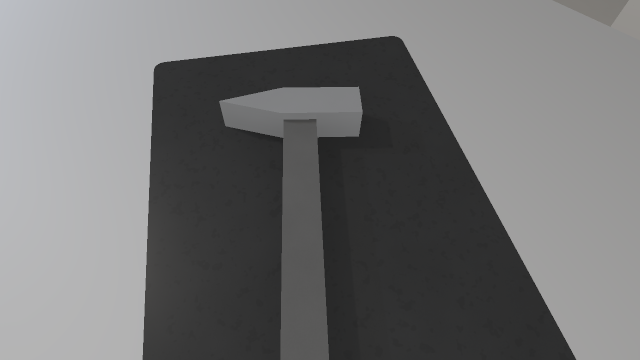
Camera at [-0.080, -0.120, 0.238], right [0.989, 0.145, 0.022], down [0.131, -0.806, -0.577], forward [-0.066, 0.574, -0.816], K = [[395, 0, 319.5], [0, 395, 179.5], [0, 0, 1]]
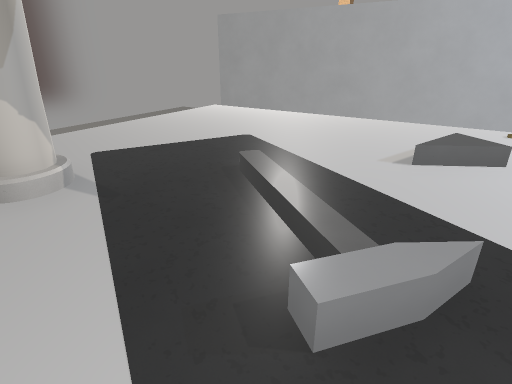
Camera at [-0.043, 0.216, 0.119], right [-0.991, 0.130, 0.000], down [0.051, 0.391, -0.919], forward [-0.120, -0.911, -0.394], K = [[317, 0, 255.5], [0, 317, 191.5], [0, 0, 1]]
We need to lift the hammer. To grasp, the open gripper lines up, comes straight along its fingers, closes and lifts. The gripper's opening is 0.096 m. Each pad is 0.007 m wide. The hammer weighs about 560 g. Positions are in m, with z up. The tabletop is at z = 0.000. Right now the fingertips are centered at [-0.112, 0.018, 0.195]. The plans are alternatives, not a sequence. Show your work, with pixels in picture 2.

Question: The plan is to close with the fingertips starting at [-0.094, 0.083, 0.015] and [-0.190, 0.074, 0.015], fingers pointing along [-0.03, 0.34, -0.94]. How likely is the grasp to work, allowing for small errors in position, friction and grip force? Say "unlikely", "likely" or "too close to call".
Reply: Open fingertips: [319, 268] and [471, 246]
Their height above the table: 0.015 m
Way in: clear.
The fingers overlap it by 0.007 m from their tips.
Width at the pads: 0.025 m
Once gripped, the pads press on it head-on.
Weight: about 560 g
Center of mass: [362, 269]
The pads can hold that.
Answer: likely

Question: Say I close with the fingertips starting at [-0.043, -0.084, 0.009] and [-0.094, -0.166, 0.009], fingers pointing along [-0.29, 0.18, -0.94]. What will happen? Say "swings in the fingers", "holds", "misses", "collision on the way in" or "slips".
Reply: Open fingertips: [217, 175] and [257, 151]
Their height above the table: 0.009 m
Way in: clear.
The fingers overlap it by 0.010 m from their tips.
They meet a corner or a slope.
That's too steep for friction to hold.
Answer: slips

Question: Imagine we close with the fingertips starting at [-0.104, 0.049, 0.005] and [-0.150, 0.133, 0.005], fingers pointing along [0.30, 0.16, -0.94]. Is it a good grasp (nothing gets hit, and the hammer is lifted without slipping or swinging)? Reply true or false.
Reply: Open fingertips: [317, 247] and [484, 350]
Their height above the table: 0.005 m
Way in: a finger hits the hammer at [328, 223].
Answer: false

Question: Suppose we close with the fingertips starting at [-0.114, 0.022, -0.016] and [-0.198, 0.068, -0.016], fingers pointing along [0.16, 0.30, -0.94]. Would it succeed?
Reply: Open fingertips: [316, 251] and [463, 281]
Their height above the table: -0.016 m
Way in: a finger hits the hammer at [319, 197].
Answer: No.

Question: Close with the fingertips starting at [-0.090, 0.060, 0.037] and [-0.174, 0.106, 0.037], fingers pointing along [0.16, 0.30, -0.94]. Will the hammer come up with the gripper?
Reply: Open fingertips: [303, 212] and [505, 246]
Their height above the table: 0.037 m
Way in: clear.
Between the pads: nothing. They close 0.009 m short of it.
Answer: No
